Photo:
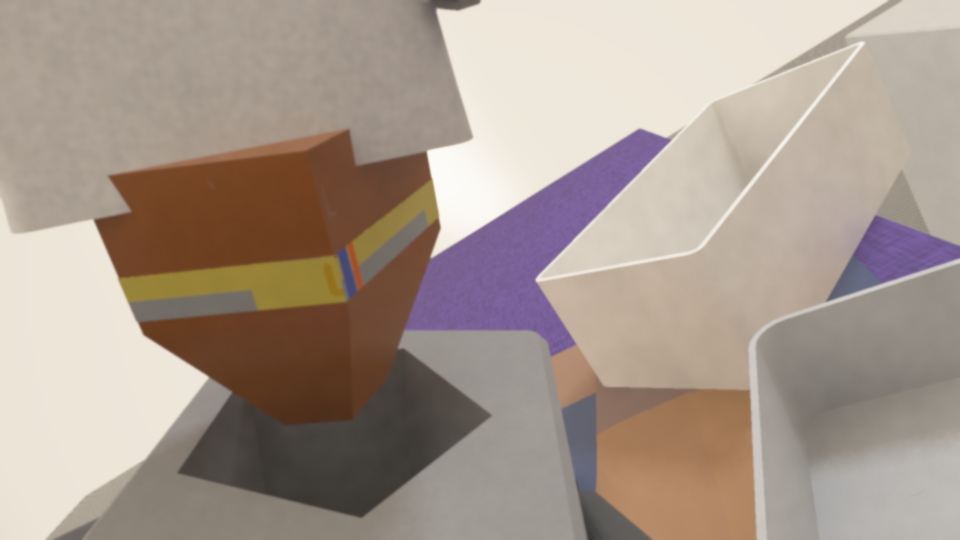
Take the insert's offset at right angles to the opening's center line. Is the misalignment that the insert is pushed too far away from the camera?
Yes

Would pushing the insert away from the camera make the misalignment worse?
Yes

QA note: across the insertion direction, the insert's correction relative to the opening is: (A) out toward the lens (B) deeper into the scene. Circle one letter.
A

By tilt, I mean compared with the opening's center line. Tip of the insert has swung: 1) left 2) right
2

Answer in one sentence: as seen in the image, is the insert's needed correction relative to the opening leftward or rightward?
Its needed correction is rightward.

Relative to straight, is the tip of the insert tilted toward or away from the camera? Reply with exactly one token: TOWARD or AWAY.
AWAY

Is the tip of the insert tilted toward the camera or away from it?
away

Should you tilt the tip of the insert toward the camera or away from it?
toward

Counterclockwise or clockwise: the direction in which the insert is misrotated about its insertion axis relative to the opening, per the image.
counterclockwise

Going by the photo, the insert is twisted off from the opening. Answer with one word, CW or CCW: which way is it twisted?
CCW
